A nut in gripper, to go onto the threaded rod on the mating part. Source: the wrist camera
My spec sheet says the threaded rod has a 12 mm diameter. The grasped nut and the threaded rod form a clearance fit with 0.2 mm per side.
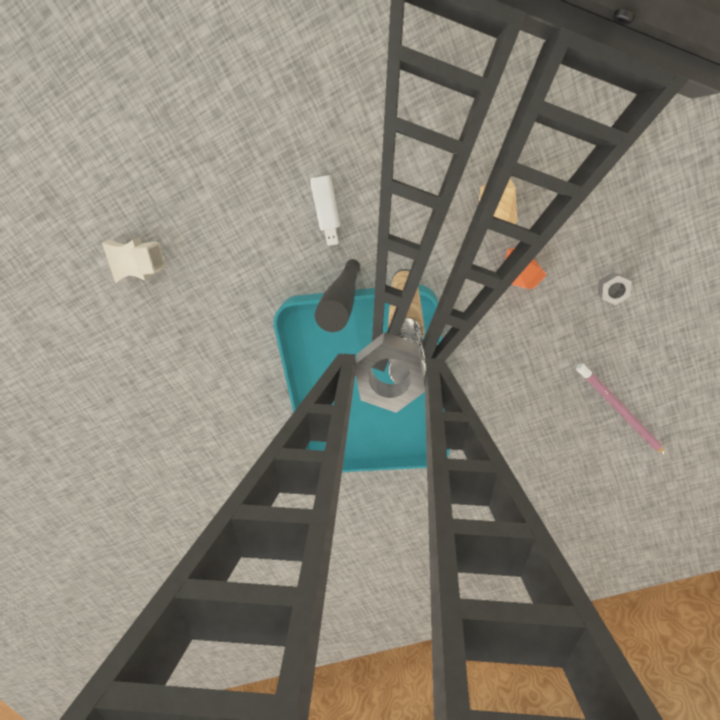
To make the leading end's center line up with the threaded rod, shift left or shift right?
Right

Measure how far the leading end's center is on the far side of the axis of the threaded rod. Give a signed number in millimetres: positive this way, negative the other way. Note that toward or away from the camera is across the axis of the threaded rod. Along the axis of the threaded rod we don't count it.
-2
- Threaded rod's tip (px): x=407, y=370
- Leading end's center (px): x=391, y=365
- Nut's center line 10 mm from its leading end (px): x=389, y=378
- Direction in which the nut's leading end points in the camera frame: [0.08, -0.35, 0.93]
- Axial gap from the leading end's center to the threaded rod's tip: 1 mm
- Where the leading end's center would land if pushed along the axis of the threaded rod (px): x=391, y=364
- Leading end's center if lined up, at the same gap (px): x=407, y=371
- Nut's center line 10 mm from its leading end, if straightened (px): x=390, y=378
